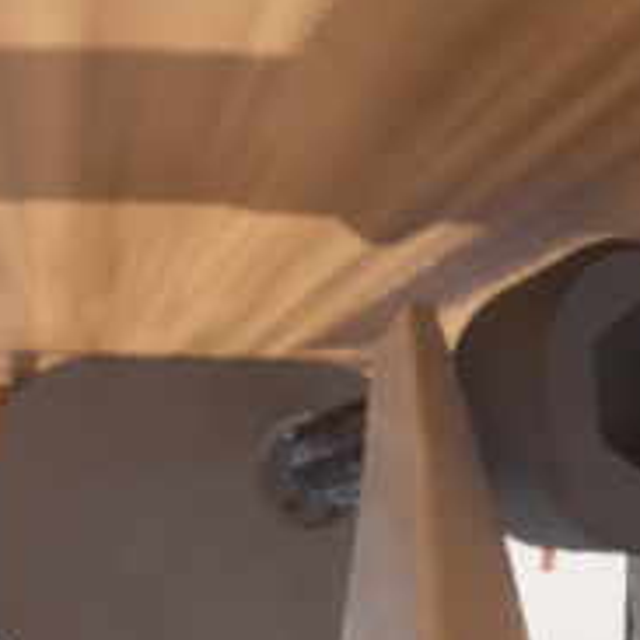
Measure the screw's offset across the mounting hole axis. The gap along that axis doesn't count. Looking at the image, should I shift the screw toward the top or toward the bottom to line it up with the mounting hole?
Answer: Shift it toward the bottom of the image.
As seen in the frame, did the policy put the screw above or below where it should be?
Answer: Above
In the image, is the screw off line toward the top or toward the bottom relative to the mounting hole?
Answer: Toward the top
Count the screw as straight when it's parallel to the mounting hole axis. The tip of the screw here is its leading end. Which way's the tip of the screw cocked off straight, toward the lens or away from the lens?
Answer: Away
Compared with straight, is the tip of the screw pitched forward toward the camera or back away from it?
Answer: The tip is pitched back away from the camera.
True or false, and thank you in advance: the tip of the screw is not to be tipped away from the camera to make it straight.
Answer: True
